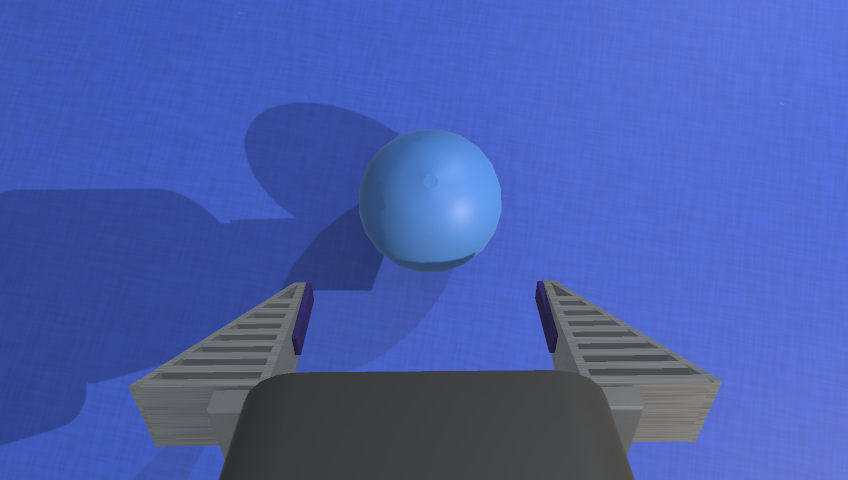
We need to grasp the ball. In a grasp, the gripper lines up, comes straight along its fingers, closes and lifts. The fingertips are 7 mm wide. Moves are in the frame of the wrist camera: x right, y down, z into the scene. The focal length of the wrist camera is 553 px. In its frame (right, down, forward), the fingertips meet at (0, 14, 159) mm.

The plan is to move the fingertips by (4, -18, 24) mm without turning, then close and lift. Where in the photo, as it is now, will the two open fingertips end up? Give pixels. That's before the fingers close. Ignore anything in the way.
(340, 231) and (533, 229)

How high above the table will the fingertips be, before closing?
20 mm

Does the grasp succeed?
Yes

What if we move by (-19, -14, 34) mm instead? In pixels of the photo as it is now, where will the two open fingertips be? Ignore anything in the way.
(278, 241) and (461, 240)

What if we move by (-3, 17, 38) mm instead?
(325, 329) and (505, 328)

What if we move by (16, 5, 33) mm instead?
(376, 297) and (561, 295)

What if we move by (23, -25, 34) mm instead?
(399, 211) and (583, 210)

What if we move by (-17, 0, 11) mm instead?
(265, 287) and (474, 286)

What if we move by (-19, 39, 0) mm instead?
(247, 428) and (470, 426)

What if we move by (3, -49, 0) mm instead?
(324, 122) and (547, 120)

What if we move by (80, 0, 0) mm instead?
(592, 291) and (815, 289)
